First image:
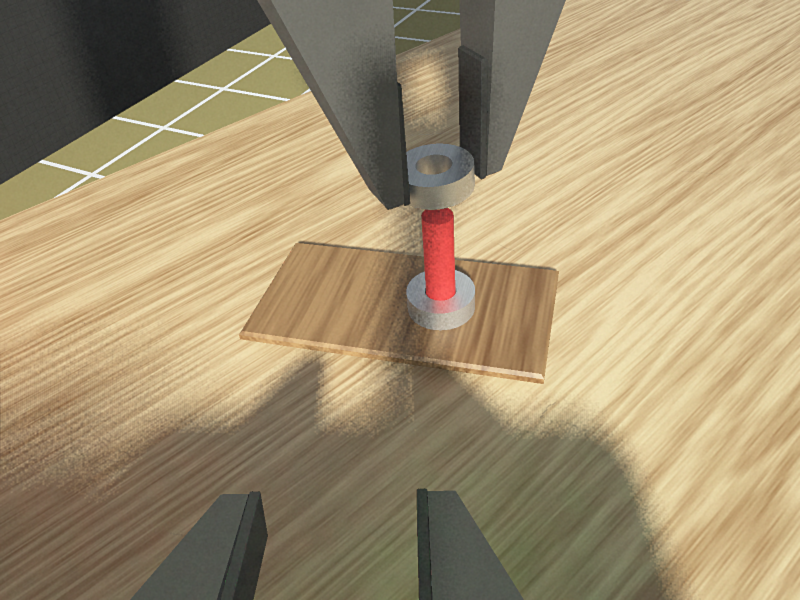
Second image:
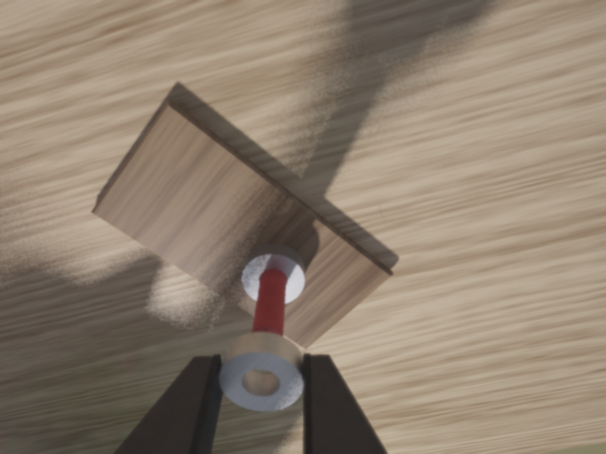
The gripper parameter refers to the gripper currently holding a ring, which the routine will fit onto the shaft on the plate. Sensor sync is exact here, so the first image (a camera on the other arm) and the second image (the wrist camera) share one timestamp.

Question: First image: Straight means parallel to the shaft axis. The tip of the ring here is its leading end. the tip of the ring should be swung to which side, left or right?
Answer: left
